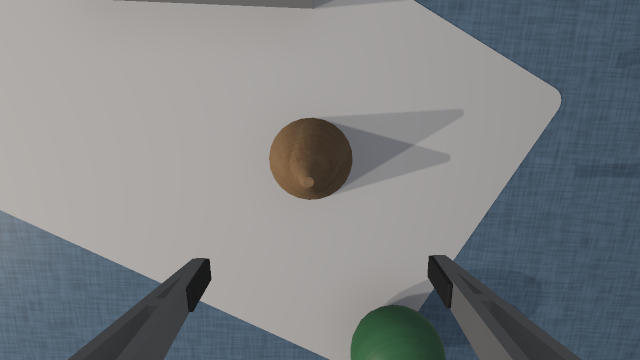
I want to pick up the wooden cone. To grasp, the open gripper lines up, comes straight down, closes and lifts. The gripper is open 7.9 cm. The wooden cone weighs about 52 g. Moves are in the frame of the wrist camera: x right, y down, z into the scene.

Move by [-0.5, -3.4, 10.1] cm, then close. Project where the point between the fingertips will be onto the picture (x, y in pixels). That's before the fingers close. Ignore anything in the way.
[311, 176]

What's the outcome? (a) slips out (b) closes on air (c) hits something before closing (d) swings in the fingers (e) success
e
